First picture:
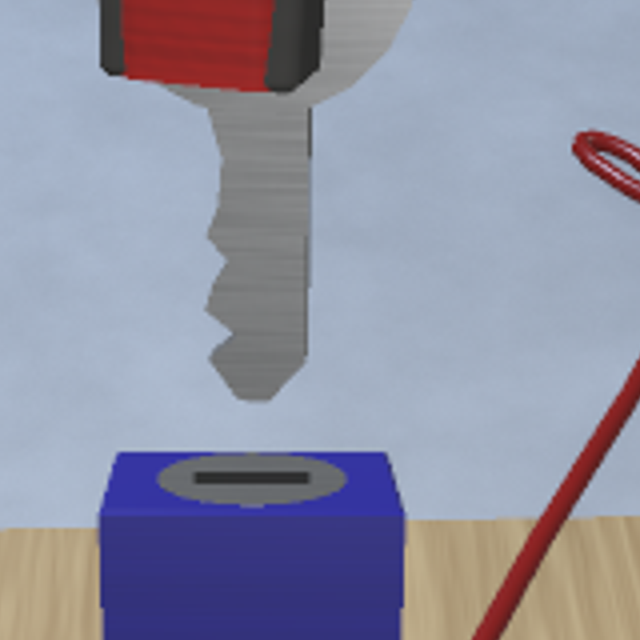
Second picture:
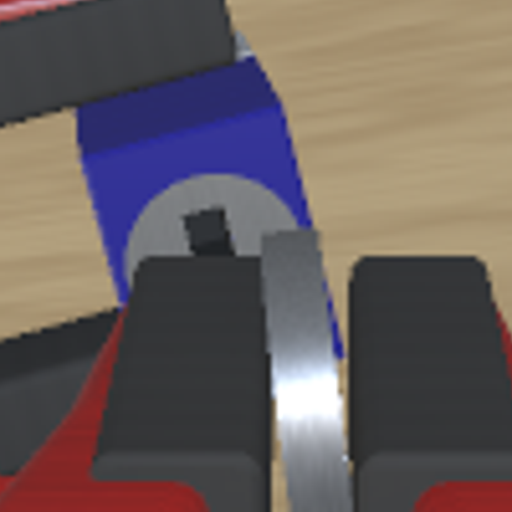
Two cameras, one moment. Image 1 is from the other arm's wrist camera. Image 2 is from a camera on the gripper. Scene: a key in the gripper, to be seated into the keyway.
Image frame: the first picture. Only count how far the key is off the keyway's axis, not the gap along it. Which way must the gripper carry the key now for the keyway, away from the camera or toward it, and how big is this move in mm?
Toward the camera, 5.8 mm.

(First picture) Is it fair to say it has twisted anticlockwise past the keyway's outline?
No

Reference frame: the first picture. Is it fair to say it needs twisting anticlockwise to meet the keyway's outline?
Yes

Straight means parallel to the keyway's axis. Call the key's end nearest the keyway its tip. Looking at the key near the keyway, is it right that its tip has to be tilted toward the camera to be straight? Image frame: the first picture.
Yes

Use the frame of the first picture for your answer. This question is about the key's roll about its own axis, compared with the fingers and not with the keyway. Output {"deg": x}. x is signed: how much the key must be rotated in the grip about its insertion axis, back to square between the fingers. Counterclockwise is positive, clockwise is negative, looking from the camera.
{"deg": -7}

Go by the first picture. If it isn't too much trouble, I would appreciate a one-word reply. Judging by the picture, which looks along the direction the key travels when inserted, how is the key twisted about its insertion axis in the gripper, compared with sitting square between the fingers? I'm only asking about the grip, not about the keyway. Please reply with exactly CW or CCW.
CCW

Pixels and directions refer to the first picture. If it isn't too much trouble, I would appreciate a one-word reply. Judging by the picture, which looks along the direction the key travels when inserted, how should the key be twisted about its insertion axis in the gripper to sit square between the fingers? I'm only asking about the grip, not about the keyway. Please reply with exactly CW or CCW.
CW
